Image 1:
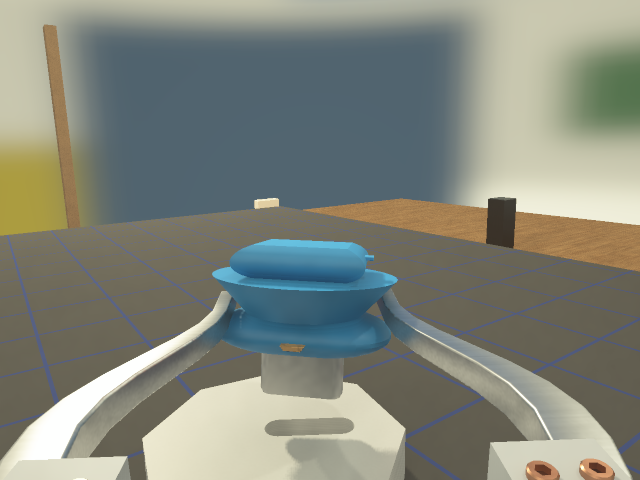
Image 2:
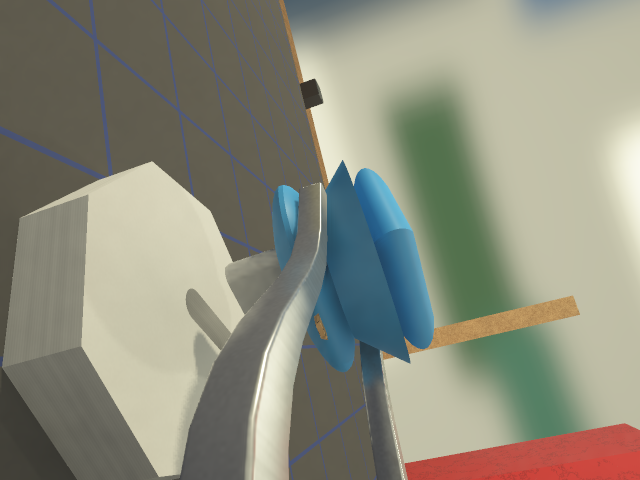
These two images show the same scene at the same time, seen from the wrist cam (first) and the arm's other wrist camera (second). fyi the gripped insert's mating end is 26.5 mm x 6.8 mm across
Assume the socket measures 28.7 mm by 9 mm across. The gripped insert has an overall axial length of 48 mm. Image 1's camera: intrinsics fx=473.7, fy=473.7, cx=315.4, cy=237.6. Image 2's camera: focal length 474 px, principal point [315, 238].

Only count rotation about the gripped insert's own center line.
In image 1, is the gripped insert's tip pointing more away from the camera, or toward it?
away
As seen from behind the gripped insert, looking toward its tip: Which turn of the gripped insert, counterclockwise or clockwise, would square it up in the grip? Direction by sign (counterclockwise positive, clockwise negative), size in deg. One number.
9
